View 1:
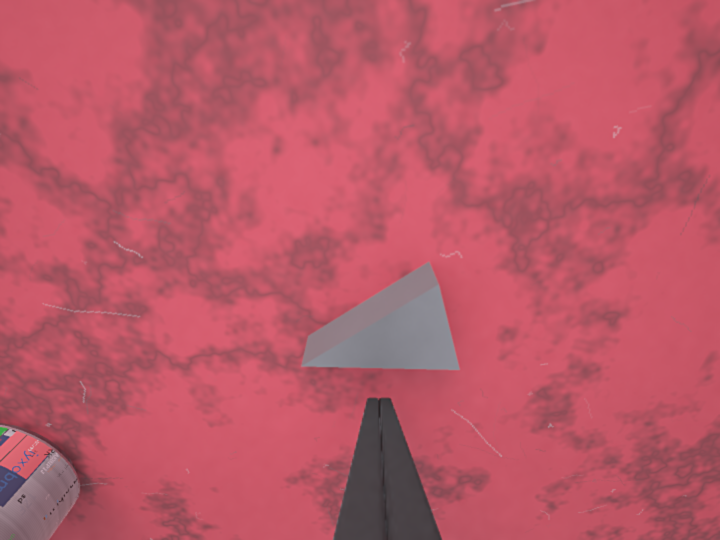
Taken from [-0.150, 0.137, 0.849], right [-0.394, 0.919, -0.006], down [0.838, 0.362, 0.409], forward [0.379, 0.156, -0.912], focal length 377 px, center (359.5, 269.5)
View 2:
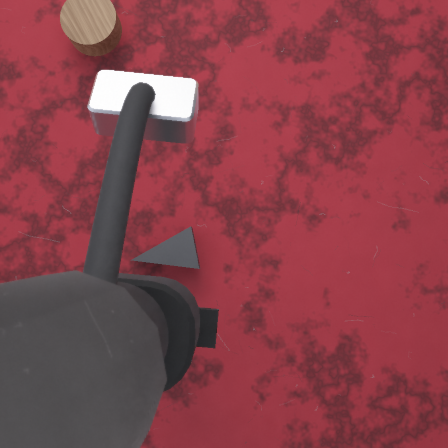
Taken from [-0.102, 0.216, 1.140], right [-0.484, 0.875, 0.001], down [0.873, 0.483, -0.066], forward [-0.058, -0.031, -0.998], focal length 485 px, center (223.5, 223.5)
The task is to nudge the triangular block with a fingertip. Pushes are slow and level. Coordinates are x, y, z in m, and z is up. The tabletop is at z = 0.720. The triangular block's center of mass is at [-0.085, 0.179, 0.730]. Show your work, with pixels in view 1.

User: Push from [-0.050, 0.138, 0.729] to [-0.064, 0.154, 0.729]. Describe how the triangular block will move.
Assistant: Center of mass: [396, 327]
Path: [263, 359] to [315, 346]
The line of the push goes through the center of mass.
That leaves almost no lever to turn it.
Answer: It slides along with almost no turn.
